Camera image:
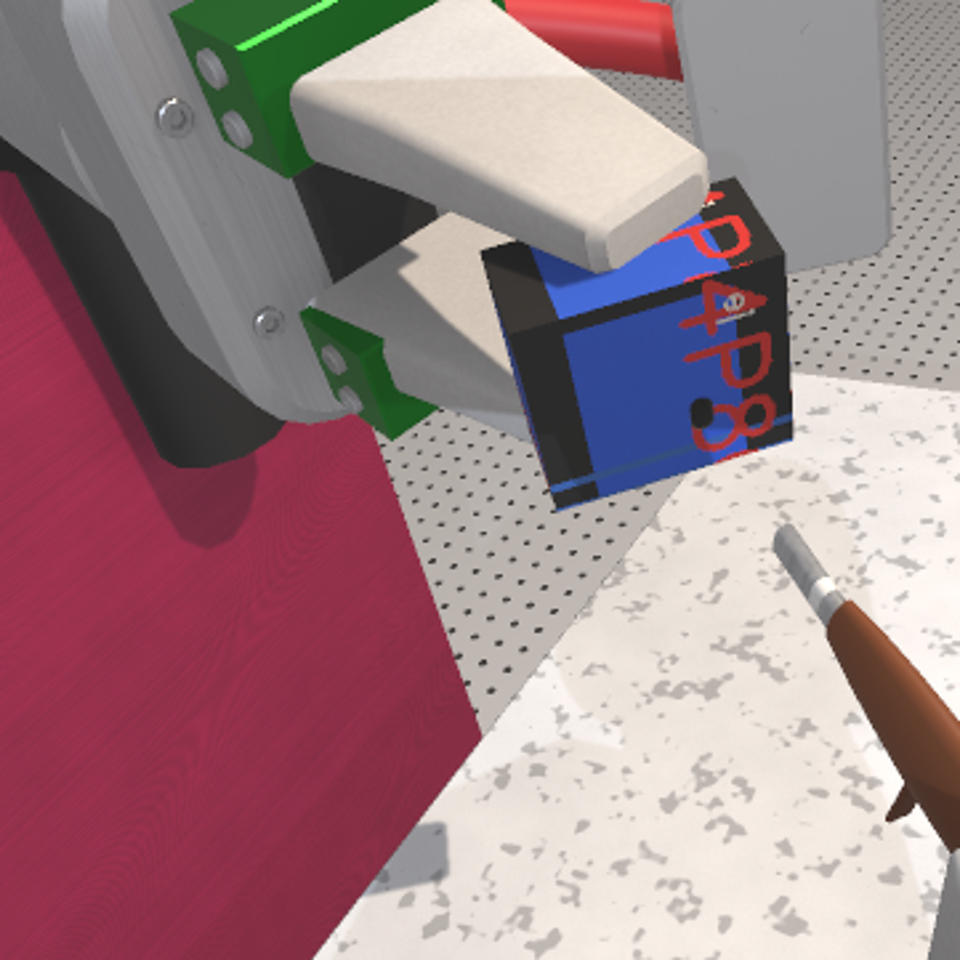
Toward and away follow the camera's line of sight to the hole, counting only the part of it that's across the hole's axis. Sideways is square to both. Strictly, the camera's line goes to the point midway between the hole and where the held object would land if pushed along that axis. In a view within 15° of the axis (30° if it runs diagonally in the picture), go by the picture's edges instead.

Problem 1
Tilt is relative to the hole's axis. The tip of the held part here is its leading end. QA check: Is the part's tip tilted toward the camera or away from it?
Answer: The tip is tilted 12° toward the camera.
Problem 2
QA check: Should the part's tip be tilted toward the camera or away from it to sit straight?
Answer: The tip should be tilted 12° away from the camera.
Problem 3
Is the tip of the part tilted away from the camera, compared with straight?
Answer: No
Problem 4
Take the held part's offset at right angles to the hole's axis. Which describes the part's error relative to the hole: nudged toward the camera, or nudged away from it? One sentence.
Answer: It's nudged toward the camera.
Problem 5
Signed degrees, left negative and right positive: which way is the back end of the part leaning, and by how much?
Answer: +7°
